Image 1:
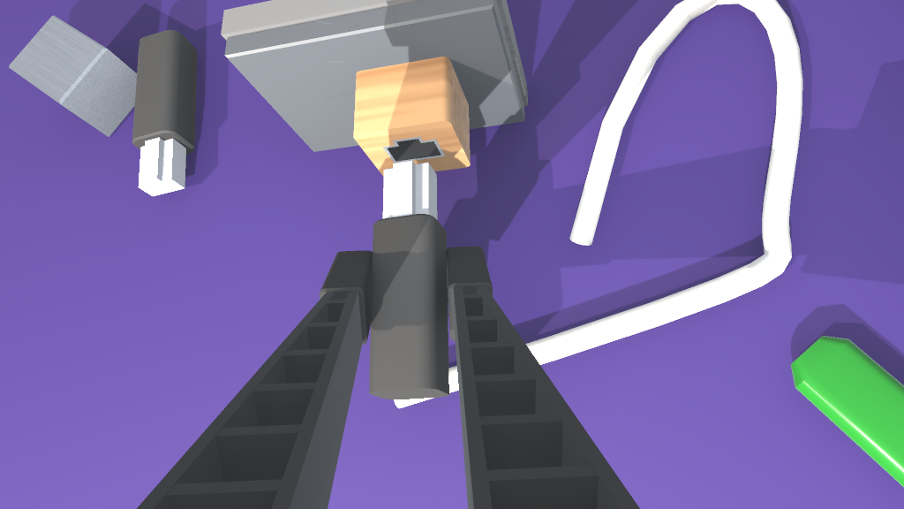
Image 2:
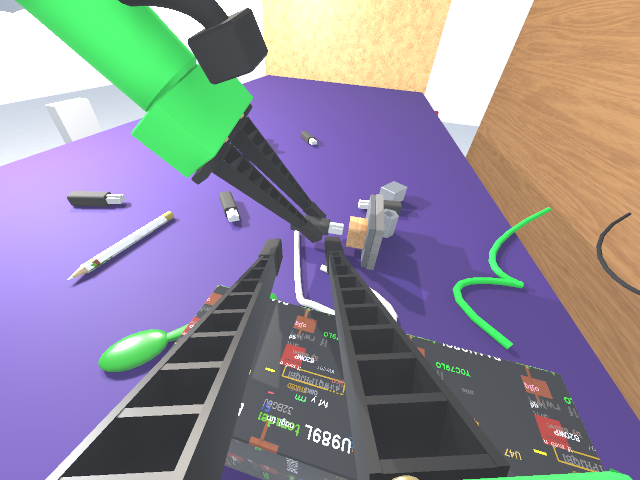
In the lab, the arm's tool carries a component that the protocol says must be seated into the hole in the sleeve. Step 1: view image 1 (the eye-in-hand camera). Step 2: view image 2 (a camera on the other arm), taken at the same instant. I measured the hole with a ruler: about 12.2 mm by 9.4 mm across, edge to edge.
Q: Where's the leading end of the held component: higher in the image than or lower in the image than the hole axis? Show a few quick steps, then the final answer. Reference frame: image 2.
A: Tip at (343, 229), hole at (348, 231)
Gap along the axis ≈ 5.6 mm
Pushed straight in, it lands at (348, 230)
Its miss has a component of 0.8 px up in the image
Scale that way ≈ 0.95 px/mm
Offset = 0.8 / 0.95 = 0.8 mm
Answer: Higher

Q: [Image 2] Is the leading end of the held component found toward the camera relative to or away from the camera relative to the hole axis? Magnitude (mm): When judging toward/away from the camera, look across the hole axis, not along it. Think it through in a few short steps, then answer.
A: Image 2: tip at (343, 229), hole at (348, 231)
Image 1: tip at (410, 171), hole at (414, 151)
Let g be the gap along the axis, d the offset away from image 2's camera, and s the offset downward in image 2
s ≈ -0.9 mm
In image 2 it looks 5.6 mm out along the axis: 1.0 g + 0.01 d = 5.6
In image 1 it looks -0.9 mm across the axis (right is positive): -0.59 d + 0.81 s = -0.9
Solving: g = 5.6 mm, d = 0.3 mm
Answer: Away, 0.3 mm

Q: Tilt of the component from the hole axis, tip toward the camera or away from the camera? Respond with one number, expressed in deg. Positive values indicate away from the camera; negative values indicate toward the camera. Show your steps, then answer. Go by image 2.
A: If it were straight, the component would be seen about 90° from end-on
It's seen about 90° from end-on
Its rear end leans 90 - 90 = 0°
Answer: 0

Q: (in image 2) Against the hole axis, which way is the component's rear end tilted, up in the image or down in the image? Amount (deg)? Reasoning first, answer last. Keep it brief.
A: Tip at (343, 229)
20 mm back along its center line: (324, 226)
If it were straight, that would be at (324, 226)
The difference has a component of 0.1 px down in the image
At about 0.94 px/mm, that's 0.1 / 0.94 = 0.1 mm
Its rear end leans asin(0.1 / 20) = 0° that way
Answer: 0°

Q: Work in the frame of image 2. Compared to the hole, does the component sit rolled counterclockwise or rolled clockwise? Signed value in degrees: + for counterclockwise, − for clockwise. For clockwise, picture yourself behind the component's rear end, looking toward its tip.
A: 2
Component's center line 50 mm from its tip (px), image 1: (409, 372)
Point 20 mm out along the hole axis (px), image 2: (329, 228)
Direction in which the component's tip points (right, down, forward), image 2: [0.98, 0.16, -0.08]
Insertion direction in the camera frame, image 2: [0.98, 0.16, -0.09]
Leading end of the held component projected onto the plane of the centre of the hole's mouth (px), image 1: (410, 151)

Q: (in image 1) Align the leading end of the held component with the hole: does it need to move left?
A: No

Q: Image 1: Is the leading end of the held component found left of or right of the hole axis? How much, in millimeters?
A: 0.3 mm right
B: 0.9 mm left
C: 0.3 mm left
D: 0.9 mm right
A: B
